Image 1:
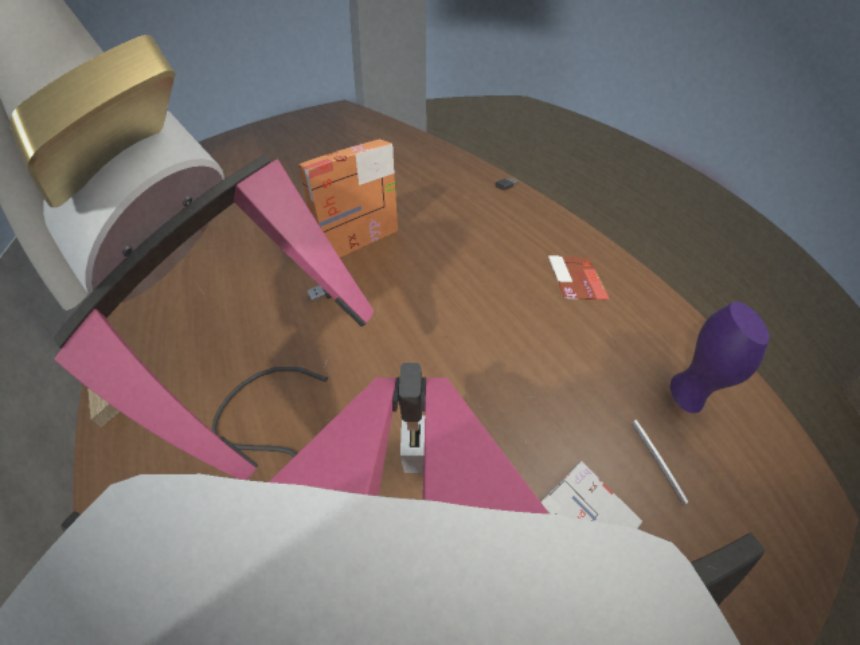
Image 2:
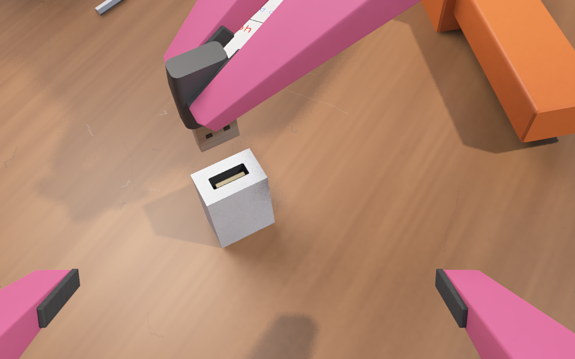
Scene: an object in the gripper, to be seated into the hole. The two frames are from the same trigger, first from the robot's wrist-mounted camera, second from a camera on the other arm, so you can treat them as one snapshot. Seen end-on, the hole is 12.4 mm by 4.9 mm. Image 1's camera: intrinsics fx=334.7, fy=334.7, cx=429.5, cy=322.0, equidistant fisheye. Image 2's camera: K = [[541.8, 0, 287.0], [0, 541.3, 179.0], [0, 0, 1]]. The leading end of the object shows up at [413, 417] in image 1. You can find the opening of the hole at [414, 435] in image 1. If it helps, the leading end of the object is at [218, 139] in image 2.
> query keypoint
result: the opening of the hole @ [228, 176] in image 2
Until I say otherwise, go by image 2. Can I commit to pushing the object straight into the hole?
Yes. It's lined up and straight, so slide it straight in.
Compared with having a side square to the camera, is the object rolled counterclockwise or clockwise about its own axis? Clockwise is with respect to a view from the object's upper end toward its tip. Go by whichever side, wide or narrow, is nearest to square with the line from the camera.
counterclockwise
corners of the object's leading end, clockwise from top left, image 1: [408, 405], [418, 405], [418, 430], [407, 430]
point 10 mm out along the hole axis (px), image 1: [414, 426]
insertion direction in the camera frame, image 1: [0.00, 0.67, 0.74]
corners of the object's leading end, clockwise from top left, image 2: [195, 142], [233, 125], [240, 135], [201, 153]
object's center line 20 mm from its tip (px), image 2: [204, 90]
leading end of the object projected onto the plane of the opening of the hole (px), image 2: [228, 176]
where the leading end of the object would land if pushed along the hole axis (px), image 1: [414, 435]
